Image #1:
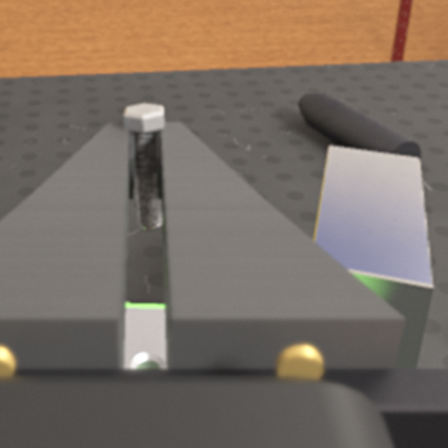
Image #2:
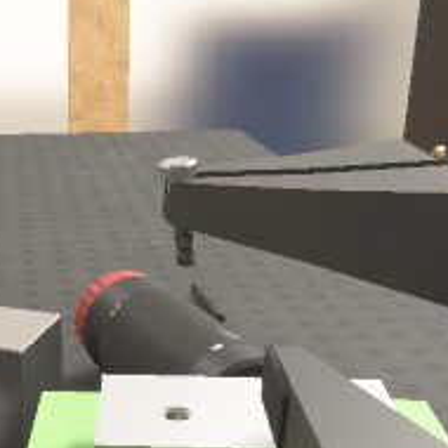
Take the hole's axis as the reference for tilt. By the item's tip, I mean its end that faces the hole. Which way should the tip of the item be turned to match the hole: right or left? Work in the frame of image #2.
Left

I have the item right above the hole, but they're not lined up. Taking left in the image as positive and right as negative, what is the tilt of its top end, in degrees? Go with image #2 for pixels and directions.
6°

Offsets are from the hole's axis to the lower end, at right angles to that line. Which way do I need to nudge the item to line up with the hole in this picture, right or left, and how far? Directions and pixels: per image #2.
Left, 1 mm

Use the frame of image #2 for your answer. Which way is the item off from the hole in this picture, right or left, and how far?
Right, 1 mm

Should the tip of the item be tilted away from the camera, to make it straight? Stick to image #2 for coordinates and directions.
No

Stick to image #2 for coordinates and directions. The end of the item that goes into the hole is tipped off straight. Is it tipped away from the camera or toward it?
away
